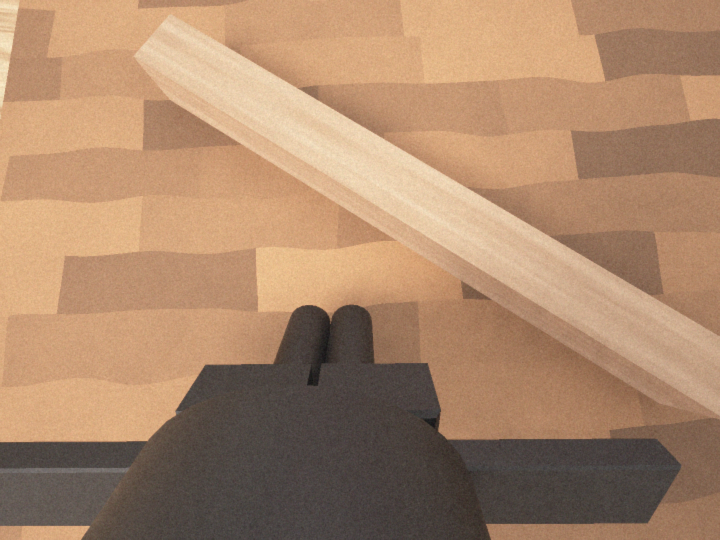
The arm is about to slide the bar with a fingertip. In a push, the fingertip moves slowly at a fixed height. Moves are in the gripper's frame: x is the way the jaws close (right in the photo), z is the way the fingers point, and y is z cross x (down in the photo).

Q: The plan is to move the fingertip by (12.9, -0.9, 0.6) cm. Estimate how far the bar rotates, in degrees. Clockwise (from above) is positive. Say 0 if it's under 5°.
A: -17
